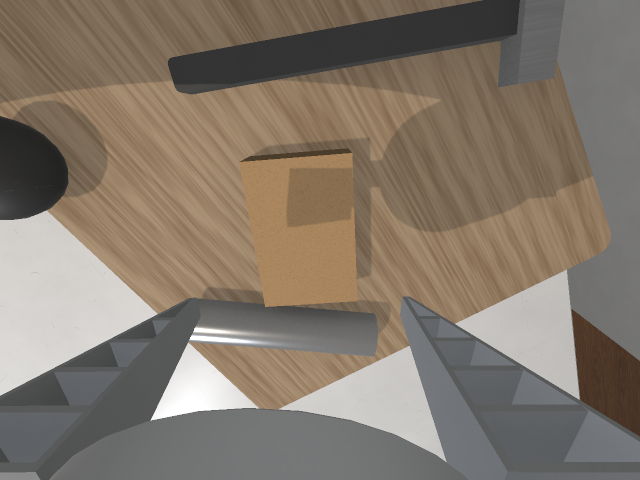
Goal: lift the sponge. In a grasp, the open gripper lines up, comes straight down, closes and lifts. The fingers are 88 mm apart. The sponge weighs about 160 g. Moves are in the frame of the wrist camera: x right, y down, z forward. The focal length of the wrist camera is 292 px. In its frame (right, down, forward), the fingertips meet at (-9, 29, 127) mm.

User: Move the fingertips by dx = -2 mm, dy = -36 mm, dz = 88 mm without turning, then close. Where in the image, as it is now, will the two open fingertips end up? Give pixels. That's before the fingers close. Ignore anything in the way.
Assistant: (245, 230) and (365, 229)

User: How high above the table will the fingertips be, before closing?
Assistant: 7 mm

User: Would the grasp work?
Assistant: Yes

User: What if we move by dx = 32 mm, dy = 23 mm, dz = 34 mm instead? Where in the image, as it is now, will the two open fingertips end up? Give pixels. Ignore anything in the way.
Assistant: (283, 333) and (442, 333)

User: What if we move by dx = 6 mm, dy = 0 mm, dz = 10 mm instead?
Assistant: (220, 302) and (407, 301)

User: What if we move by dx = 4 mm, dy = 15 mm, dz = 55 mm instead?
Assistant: (241, 311) and (382, 310)

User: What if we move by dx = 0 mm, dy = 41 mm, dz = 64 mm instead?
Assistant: (239, 347) and (373, 347)
